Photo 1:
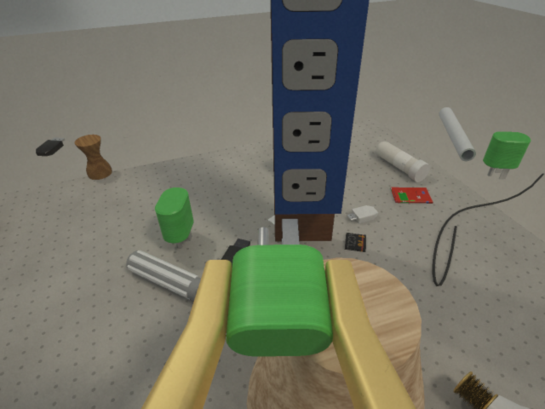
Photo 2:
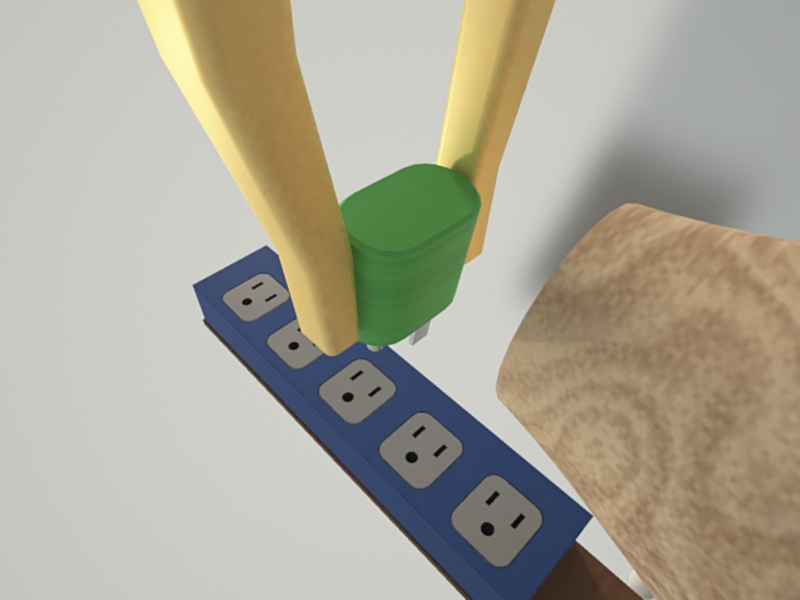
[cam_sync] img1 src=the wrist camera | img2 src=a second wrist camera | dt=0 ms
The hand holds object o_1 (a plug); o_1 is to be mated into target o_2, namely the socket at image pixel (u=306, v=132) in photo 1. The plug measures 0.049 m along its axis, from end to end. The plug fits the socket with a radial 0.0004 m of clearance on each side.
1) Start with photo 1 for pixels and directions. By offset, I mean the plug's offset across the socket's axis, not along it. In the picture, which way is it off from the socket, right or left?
left

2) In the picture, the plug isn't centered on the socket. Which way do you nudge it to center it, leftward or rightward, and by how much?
Rightward, 18 mm

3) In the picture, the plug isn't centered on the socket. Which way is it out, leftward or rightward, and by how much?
Leftward, 18 mm

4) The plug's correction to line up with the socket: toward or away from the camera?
Away

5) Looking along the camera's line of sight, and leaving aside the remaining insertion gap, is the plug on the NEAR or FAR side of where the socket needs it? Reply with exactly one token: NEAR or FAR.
NEAR

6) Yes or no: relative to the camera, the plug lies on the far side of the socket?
No

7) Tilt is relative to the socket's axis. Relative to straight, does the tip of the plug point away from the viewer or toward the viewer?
toward

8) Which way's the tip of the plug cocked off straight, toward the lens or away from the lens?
Toward

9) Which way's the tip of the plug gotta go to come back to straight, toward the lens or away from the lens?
Away
